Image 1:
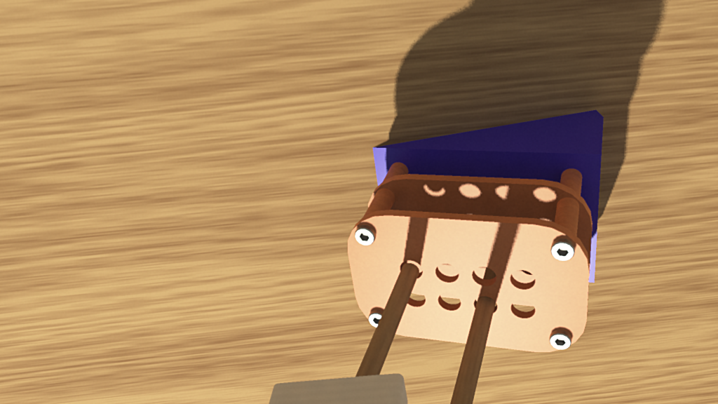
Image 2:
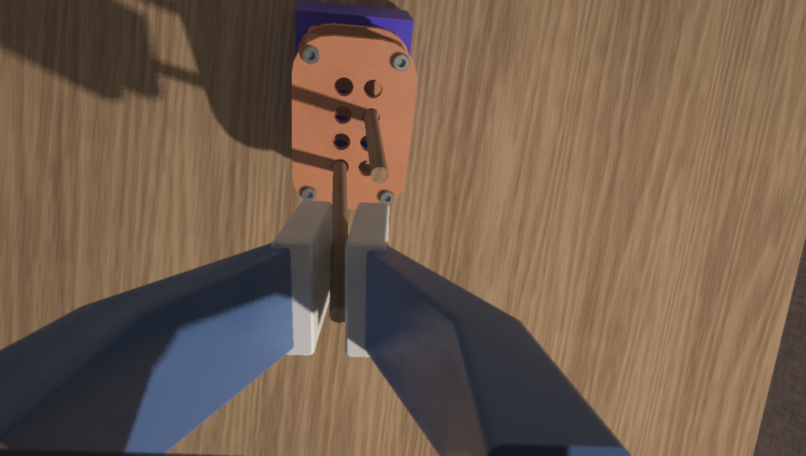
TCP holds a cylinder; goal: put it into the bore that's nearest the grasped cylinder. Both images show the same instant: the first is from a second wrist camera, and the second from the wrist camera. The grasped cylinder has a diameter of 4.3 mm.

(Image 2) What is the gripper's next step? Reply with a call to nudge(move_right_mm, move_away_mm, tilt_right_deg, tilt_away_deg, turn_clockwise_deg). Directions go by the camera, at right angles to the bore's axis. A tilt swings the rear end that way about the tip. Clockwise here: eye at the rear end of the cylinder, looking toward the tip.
nudge(0.1, -0.1, 0, 0, 0)
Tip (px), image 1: [410, 270]
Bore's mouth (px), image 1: [411, 270]
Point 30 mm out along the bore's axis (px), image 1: [374, 360]
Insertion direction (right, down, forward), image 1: [0.31, -0.53, 0.79]
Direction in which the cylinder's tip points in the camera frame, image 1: [0.31, -0.53, 0.79]
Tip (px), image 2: [339, 167]
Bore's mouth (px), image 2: [340, 166]
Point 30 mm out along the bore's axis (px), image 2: [340, 213]
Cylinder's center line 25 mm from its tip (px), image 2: [339, 205]
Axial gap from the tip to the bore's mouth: 0 mm
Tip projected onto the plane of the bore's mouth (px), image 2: [339, 167]
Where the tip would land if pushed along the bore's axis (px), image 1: [410, 269]
